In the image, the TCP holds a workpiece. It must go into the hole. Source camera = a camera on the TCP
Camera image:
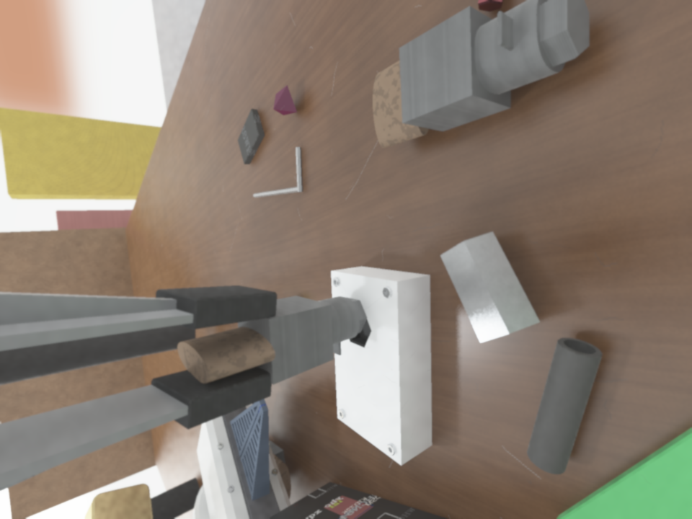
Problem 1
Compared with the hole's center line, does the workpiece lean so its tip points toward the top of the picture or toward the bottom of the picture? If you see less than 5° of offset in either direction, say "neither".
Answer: neither
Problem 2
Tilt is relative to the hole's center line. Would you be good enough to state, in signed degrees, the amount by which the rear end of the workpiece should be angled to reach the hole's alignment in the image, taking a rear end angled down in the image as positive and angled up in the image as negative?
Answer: -2°
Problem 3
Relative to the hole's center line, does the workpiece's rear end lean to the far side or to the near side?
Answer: Near side
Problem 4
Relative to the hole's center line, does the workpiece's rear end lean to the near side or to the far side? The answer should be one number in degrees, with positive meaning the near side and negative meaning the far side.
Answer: 4
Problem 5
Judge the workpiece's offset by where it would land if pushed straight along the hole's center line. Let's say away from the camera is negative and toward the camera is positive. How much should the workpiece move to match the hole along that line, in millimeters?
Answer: -2.1 mm
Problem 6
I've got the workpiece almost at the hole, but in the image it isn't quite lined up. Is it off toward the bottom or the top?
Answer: top
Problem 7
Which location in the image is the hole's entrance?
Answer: [356, 325]
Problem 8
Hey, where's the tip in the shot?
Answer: [354, 314]
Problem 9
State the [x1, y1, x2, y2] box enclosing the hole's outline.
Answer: [344, 306, 369, 345]
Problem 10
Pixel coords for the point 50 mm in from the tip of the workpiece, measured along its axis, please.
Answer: [267, 339]
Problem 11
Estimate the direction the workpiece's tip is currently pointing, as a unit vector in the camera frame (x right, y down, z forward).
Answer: [0.75, -0.11, 0.66]
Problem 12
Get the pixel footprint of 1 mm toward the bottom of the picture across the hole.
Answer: 2.0
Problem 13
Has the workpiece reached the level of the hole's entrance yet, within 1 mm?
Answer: Yes
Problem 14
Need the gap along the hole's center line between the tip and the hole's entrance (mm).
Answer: 0.8 mm
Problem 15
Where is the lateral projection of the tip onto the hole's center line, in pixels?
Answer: [355, 326]
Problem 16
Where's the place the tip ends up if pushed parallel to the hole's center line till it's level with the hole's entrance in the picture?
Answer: [355, 313]
